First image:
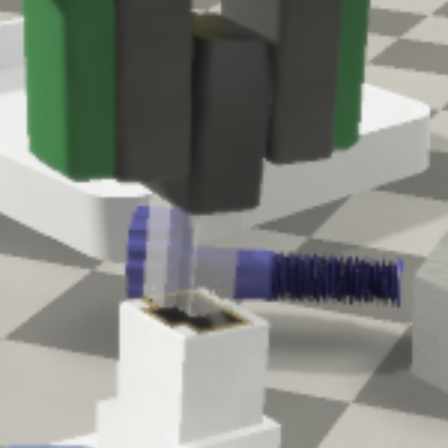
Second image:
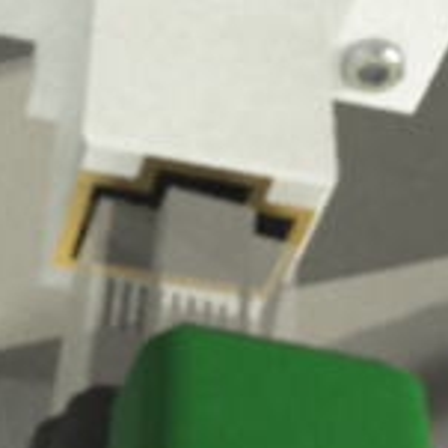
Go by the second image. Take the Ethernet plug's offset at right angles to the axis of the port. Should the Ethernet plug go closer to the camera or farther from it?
Farther
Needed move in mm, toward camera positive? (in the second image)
-1.5 mm
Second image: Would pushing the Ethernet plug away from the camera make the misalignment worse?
No
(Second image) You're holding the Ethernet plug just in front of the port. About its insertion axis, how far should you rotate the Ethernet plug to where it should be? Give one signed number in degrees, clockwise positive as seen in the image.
-3°
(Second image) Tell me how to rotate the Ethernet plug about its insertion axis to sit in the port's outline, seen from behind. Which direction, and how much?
Counterclockwise, 3 degrees
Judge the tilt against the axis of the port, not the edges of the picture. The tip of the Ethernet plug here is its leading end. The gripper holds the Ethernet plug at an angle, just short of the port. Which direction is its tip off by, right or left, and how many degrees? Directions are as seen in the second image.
Right, 3 degrees
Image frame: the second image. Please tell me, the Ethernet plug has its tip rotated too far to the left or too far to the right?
Too far to the right.
